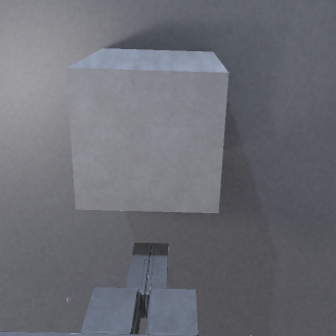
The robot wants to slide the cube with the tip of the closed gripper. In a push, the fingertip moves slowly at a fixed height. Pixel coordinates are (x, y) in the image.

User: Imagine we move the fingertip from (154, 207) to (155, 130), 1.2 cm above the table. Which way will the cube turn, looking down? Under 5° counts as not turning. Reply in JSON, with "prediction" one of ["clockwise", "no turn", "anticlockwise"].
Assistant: {"prediction": "no turn"}
